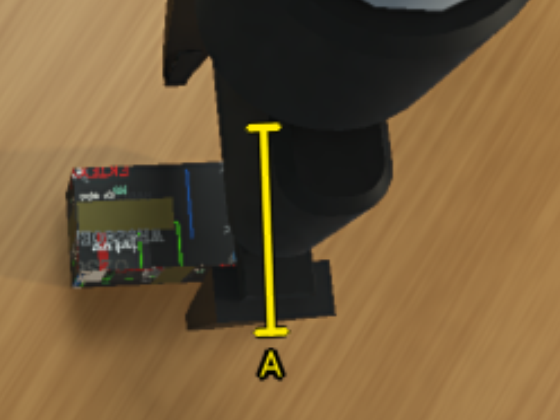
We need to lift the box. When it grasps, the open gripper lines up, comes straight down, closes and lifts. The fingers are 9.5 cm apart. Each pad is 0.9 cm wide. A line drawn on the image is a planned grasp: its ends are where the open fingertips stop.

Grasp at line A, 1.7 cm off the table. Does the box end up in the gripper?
Yes.
